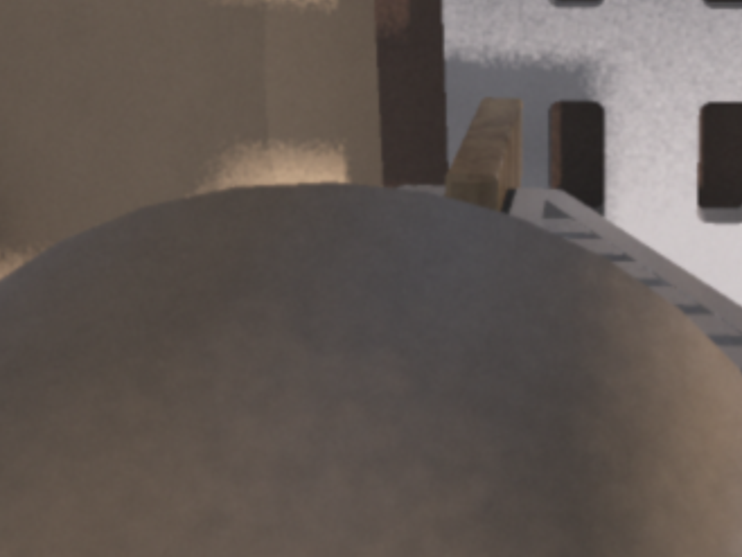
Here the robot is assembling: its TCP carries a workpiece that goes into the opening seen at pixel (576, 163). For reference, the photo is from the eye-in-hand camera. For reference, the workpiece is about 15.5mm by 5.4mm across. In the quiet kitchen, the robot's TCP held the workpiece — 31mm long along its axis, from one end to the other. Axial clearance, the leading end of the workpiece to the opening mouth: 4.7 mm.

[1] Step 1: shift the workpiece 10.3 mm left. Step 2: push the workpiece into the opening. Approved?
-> Not yet. That move goes the wrong way. Shift the workpiece 10.3 mm right. Then slide it straight in.
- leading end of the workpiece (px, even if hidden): (502, 152)
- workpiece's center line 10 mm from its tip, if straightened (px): (492, 176)
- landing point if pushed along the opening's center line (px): (505, 141)
